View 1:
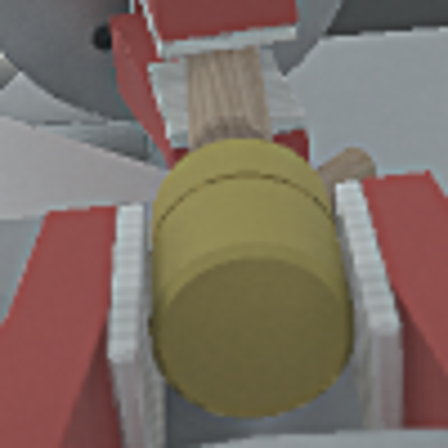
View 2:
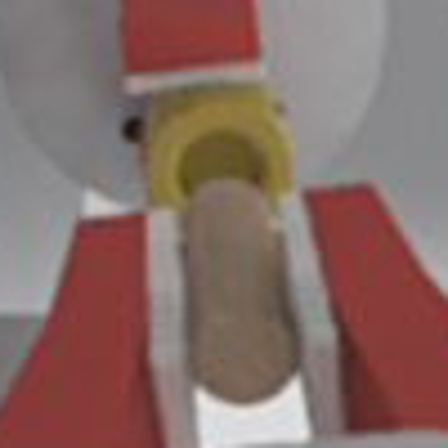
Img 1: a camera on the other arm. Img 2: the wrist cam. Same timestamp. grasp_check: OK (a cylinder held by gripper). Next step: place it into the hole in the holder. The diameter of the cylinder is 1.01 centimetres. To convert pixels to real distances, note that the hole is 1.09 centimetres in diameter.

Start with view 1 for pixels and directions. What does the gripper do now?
It's lined up and straight, so slide it straight in.
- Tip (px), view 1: (232, 157)
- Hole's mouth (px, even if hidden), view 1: (241, 218)
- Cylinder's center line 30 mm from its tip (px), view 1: (223, 66)
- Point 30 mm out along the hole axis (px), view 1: (229, 109)
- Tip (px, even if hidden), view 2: (226, 218)
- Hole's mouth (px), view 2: (219, 174)
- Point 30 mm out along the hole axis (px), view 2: (232, 261)
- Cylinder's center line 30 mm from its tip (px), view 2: (239, 323)
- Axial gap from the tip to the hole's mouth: 15.5 mm
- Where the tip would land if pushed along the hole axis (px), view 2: (220, 177)
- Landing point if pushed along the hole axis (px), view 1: (238, 219)
